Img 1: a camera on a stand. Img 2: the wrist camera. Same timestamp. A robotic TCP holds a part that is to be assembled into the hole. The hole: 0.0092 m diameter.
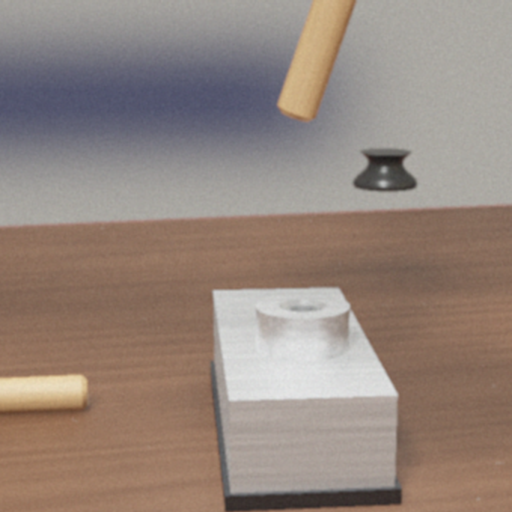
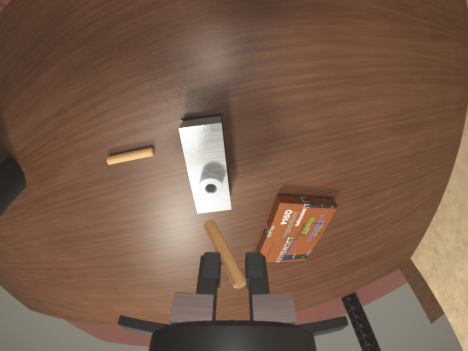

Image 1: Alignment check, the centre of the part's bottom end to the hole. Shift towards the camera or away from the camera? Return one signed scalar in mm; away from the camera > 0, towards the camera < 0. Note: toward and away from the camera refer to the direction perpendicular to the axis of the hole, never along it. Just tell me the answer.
0.0
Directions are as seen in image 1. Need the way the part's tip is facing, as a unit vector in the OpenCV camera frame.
[-0.33, 0.88, 0.33]
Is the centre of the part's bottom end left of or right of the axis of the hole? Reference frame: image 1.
left
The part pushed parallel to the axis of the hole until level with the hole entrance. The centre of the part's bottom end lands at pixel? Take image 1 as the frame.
(294, 305)
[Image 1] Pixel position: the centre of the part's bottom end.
(294, 116)
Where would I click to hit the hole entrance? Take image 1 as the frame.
(302, 305)
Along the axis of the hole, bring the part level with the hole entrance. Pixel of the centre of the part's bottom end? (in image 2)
(208, 188)
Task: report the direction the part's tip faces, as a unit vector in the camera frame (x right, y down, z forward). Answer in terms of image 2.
[-0.42, -0.53, 0.74]
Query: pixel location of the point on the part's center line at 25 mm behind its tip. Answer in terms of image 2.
(222, 249)
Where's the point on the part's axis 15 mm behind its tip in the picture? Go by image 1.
(317, 50)
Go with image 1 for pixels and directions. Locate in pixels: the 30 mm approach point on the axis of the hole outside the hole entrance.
(303, 175)
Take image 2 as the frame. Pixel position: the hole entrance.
(210, 188)
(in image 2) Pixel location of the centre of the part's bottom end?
(208, 223)
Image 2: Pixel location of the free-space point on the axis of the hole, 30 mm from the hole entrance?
(211, 211)
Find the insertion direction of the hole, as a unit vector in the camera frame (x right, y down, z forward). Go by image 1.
[-0.01, 0.95, 0.30]
